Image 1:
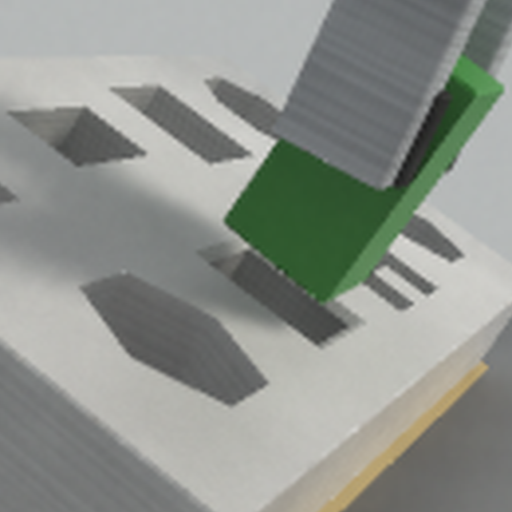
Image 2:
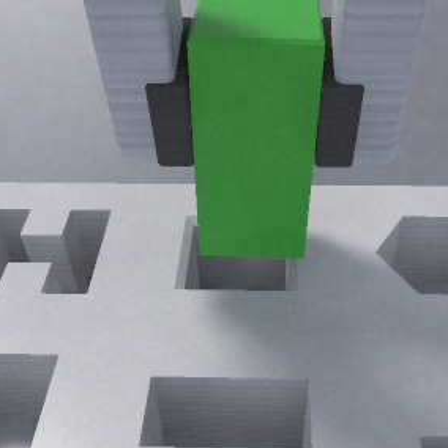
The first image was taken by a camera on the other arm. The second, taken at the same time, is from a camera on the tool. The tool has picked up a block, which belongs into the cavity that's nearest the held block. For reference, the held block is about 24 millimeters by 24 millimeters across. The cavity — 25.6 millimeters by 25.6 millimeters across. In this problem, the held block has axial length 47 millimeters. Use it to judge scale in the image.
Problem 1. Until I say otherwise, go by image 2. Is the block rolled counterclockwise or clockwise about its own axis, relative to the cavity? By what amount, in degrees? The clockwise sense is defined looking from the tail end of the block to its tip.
0°
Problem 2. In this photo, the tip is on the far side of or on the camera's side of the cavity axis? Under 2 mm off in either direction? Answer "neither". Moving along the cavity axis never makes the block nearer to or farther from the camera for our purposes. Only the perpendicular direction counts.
neither
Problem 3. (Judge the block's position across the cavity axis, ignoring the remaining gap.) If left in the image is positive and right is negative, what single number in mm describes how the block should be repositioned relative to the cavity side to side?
+3.8 mm
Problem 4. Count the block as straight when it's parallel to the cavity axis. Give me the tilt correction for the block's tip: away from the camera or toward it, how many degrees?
Away from the camera, 2°
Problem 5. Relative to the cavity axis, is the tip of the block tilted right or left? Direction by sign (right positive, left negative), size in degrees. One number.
-1
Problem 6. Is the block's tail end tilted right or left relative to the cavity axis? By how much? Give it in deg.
1° right
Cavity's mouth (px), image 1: [283, 288]
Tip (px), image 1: [293, 255]
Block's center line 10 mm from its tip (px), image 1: [323, 212]
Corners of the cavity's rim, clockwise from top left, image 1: [206, 257], [253, 240], [355, 318], [315, 341]
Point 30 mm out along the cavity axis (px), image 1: [368, 158]
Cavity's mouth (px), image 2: [238, 250]
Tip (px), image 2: [253, 229]
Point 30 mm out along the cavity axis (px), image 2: [234, 141]
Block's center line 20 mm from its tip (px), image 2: [254, 152]
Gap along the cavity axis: 7.6 mm
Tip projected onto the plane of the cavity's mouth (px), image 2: [253, 253]
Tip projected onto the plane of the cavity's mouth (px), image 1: [271, 287]
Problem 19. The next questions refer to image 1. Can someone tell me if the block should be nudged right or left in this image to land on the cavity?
It should be nudged right.
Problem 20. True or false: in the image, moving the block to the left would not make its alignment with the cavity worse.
False
